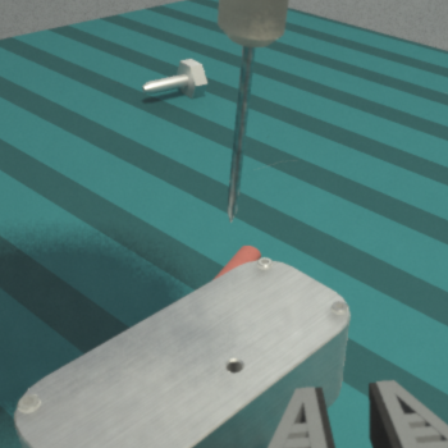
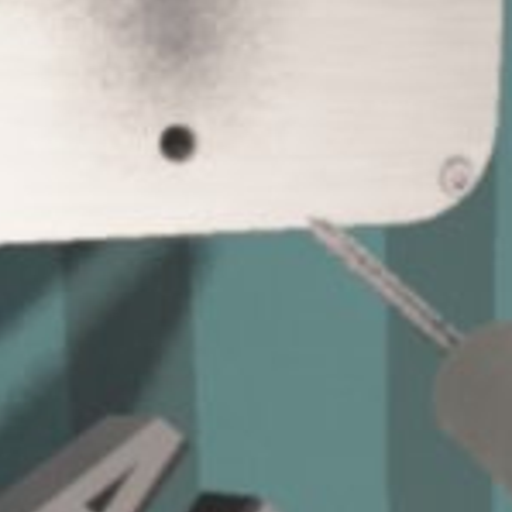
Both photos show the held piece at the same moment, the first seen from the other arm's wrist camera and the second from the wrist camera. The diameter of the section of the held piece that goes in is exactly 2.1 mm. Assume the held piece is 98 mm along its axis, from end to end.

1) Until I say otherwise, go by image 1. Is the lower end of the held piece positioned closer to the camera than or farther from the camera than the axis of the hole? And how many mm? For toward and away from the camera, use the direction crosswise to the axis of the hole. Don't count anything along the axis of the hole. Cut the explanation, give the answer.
1 mm farther
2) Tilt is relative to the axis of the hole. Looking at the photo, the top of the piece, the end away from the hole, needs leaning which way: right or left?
left
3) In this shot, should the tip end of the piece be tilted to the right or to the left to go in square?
It should be tilted to the right.
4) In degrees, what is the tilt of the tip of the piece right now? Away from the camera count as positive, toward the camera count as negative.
+4°
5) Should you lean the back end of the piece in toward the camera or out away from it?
away
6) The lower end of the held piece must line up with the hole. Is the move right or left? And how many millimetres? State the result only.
0 mm
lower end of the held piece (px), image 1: (230, 221)
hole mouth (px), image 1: (234, 365)
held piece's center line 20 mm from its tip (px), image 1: (240, 131)
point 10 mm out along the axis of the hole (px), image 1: (233, 334)
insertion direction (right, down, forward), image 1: [-0.05, 0.80, 0.60]
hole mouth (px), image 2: (178, 144)
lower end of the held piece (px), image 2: (309, 217)
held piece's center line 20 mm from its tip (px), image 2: (397, 296)
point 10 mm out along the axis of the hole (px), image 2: (206, 161)
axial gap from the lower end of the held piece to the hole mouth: 40 mm
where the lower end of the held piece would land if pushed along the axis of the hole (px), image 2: (182, 138)
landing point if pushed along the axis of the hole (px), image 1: (234, 363)
